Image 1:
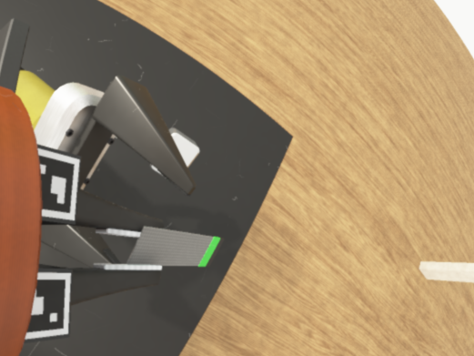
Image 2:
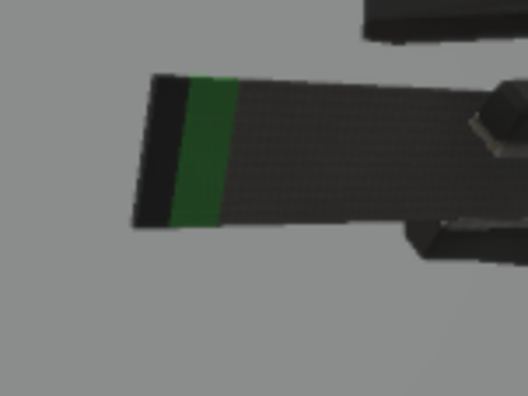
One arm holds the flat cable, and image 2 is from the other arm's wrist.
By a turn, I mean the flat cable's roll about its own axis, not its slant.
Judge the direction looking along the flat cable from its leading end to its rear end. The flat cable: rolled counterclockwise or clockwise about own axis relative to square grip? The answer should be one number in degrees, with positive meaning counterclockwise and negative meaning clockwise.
29
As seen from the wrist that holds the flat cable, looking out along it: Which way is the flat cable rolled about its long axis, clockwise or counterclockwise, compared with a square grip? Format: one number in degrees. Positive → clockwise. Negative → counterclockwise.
29
